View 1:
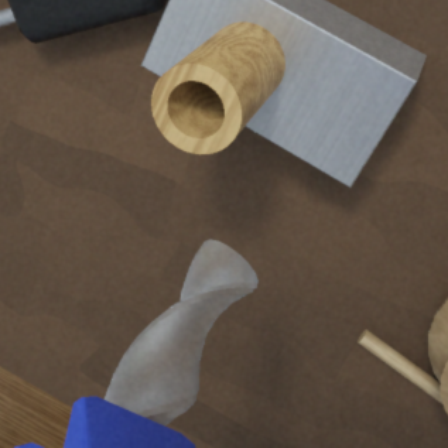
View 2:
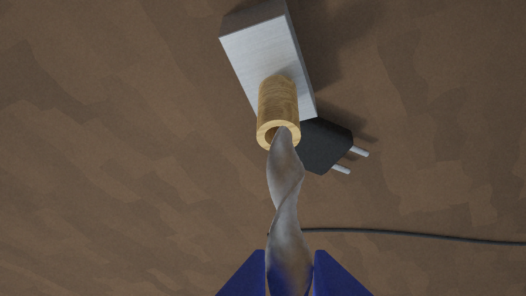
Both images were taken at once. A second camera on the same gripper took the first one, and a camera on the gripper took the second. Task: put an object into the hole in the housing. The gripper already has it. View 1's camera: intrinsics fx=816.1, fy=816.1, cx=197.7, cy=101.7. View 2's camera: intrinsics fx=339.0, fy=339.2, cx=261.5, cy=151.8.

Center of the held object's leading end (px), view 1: (230, 263)
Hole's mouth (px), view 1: (195, 109)
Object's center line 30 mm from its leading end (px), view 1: (161, 374)
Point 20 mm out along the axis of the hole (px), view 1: (155, 148)
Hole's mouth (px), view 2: (278, 136)
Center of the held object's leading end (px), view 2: (284, 138)
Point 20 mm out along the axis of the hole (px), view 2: (279, 172)
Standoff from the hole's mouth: 25.2 mm
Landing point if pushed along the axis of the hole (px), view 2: (282, 92)
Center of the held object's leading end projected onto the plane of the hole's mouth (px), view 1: (271, 198)
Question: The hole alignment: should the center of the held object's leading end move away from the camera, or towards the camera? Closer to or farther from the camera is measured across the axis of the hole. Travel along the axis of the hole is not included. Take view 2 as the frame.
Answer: Away
